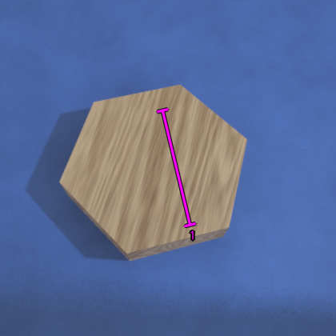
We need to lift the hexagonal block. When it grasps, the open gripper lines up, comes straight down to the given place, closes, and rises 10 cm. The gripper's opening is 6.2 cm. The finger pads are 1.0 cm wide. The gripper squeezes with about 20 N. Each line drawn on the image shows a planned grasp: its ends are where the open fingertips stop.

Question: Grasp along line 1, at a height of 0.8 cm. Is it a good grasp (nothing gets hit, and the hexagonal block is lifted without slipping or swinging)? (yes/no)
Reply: no
